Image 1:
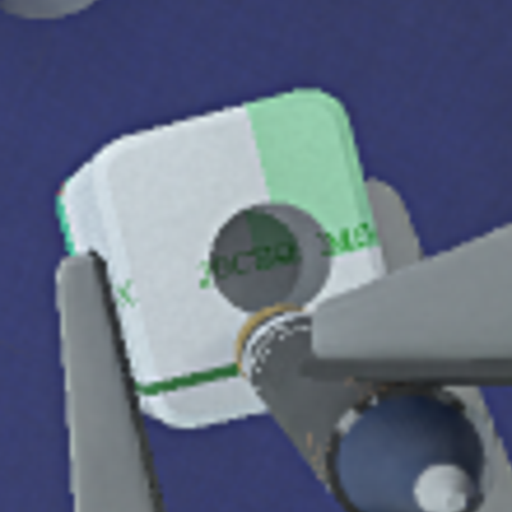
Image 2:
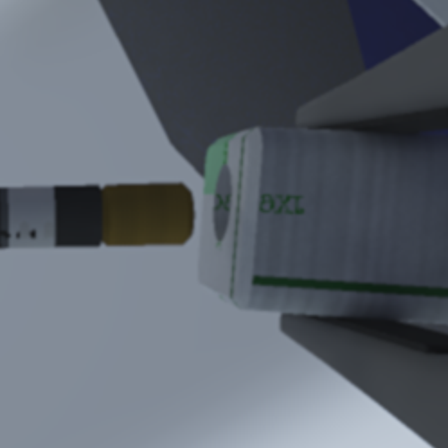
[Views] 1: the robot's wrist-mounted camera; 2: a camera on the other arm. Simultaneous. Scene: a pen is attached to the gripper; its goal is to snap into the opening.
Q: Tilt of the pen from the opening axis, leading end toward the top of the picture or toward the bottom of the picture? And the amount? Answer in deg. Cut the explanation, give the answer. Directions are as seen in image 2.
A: 5 degrees up
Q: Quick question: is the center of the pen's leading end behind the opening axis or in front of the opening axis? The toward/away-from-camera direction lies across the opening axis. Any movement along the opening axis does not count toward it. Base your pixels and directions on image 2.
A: in front
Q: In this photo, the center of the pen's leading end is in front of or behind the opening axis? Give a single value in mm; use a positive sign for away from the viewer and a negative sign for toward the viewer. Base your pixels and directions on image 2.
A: -8.9
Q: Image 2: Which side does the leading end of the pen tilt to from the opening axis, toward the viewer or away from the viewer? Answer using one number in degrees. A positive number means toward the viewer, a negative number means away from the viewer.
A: -1
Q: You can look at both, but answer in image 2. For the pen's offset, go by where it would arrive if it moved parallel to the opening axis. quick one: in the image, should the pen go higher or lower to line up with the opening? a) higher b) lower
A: a
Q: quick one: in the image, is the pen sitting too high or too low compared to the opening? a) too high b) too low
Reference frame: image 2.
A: b
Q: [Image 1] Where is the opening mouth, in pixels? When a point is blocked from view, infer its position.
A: [270, 259]
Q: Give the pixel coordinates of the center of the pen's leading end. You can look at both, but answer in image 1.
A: [282, 348]
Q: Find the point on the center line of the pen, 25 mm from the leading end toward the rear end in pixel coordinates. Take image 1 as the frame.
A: [301, 366]
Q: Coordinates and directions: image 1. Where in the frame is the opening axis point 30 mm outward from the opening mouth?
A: [319, 252]
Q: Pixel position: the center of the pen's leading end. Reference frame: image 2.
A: [189, 213]
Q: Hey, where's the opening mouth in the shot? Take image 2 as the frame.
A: [222, 202]
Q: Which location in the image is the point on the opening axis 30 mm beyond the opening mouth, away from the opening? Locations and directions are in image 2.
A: [19, 192]
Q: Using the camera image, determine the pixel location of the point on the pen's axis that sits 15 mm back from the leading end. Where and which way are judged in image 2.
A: [80, 216]
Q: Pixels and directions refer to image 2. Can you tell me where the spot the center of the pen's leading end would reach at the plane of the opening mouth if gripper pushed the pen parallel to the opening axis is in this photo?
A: [235, 216]
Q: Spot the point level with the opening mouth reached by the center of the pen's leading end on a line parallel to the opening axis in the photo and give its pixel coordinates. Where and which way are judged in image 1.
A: [273, 347]
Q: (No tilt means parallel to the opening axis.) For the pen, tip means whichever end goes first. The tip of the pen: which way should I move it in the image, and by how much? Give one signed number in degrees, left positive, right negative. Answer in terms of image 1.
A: 4°
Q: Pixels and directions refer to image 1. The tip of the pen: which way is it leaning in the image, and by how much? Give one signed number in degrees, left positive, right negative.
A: -4°
